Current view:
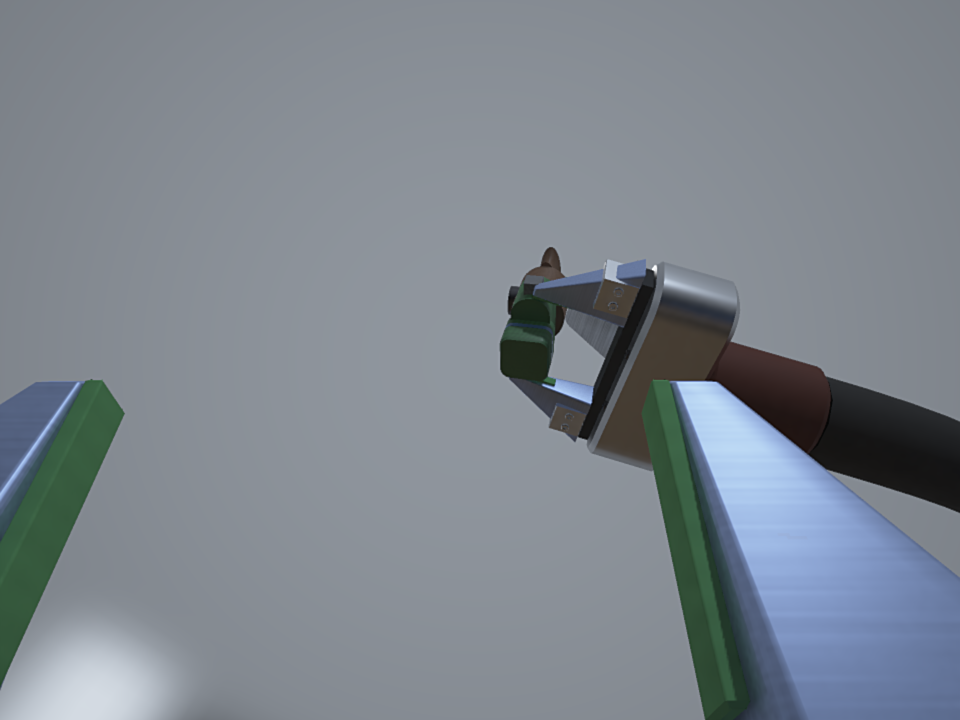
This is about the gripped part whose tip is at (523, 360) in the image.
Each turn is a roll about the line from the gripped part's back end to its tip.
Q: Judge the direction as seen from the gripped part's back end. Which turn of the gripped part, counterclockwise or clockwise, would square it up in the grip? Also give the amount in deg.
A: 13.3 degrees counterclockwise

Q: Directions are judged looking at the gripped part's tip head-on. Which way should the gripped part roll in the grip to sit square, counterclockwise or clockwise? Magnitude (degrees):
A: 13.3 degrees clockwise
